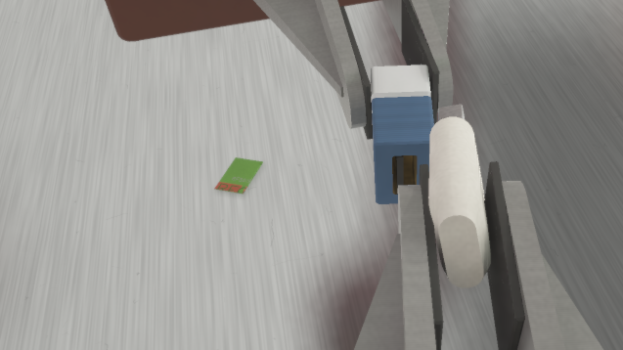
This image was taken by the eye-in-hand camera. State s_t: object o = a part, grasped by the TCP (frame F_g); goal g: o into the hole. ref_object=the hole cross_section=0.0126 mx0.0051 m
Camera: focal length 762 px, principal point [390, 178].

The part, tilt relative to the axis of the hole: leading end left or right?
Right
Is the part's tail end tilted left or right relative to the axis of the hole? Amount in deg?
3° left
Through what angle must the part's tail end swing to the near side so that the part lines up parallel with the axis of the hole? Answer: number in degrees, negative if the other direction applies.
-25
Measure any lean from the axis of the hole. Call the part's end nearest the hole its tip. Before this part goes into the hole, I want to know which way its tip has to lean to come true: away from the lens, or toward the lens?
Toward the lens
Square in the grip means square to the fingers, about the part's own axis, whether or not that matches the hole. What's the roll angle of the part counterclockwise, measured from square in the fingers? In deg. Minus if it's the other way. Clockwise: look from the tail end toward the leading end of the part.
10
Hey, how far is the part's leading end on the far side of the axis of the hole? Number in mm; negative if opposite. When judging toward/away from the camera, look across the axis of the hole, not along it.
-15.7
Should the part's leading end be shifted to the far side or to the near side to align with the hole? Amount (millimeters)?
15.7 mm to the far side
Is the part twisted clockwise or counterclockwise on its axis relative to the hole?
Counterclockwise
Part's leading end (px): [455, 134]
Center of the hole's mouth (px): [404, 175]
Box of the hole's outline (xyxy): [392, 155, 417, 194]
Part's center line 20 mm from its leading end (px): [457, 182]
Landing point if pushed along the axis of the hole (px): [453, 118]
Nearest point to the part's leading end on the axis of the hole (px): [405, 191]
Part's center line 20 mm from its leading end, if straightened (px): [466, 220]
